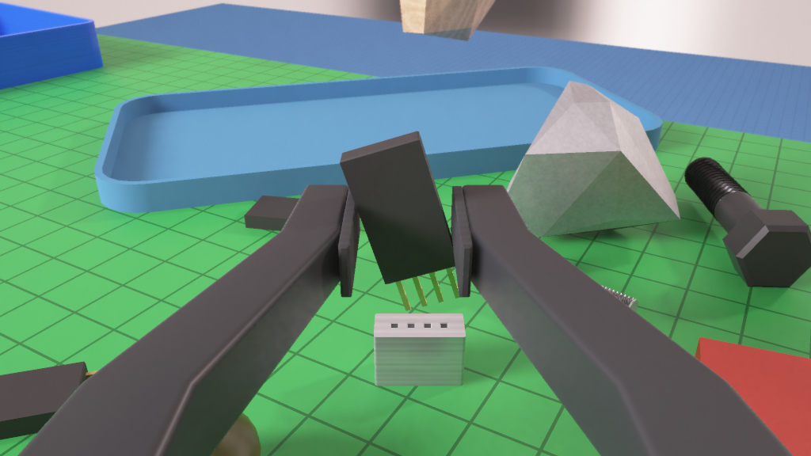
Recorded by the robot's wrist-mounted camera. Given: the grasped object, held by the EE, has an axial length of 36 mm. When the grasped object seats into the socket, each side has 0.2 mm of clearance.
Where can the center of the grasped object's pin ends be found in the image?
(432, 302)

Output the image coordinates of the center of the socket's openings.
(419, 325)

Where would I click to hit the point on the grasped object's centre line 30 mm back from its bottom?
(388, 172)

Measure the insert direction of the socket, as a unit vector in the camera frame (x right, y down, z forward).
[0.00, 0.89, 0.46]

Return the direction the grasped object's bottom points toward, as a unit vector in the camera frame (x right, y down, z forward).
[0.29, 0.85, 0.43]

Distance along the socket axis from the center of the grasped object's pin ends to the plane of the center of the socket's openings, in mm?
7.2 mm

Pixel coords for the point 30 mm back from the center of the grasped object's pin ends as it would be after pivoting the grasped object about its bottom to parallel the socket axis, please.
(436, 166)

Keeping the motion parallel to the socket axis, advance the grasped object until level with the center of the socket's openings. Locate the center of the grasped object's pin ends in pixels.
(432, 331)

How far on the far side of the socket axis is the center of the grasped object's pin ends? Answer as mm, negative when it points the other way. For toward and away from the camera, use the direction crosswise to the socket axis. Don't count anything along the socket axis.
-2.1

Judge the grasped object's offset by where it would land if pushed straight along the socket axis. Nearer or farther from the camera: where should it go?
farther

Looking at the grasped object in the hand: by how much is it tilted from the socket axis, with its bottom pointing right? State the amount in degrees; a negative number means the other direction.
17
